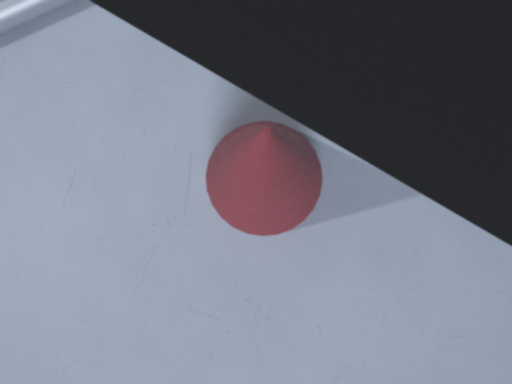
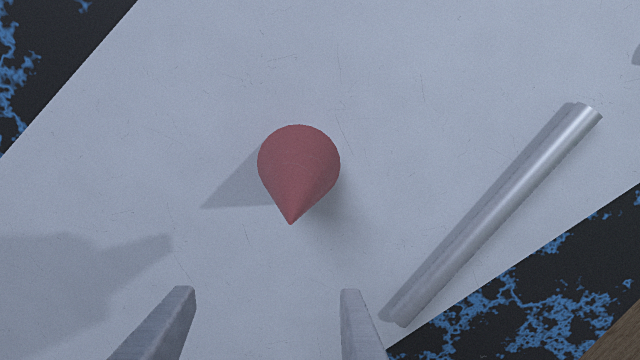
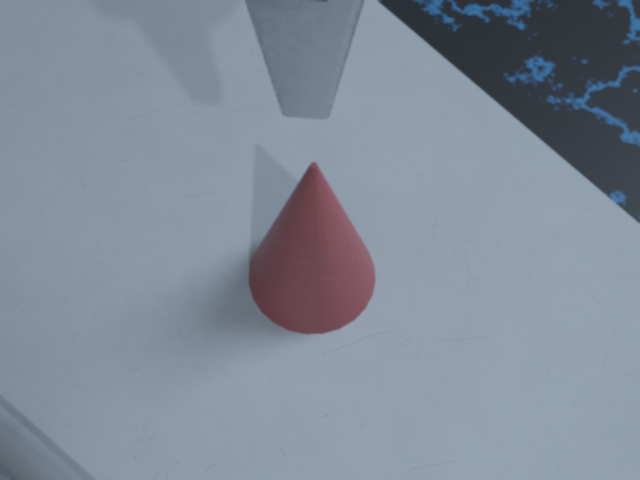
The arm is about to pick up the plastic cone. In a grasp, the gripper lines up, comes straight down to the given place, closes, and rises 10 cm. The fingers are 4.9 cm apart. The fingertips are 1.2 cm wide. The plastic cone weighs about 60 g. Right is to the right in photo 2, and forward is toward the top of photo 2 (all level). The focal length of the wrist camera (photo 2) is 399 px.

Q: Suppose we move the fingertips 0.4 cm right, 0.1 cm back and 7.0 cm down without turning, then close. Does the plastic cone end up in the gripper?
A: Yes

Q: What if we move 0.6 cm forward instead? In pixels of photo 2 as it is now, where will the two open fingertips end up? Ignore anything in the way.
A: (193, 284) and (340, 287)

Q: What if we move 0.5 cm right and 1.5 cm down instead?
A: (220, 272) and (351, 274)

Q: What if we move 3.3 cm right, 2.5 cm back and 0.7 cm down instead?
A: (295, 340) and (424, 342)

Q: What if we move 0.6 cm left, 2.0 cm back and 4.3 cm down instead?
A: (213, 274) and (320, 276)

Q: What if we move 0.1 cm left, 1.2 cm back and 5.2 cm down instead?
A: (228, 249) and (333, 251)

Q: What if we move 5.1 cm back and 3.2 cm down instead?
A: (228, 344) and (334, 346)

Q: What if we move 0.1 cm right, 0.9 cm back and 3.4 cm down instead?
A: (224, 265) and (339, 267)

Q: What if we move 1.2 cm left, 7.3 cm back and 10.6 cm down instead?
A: (236, 286) and (312, 287)
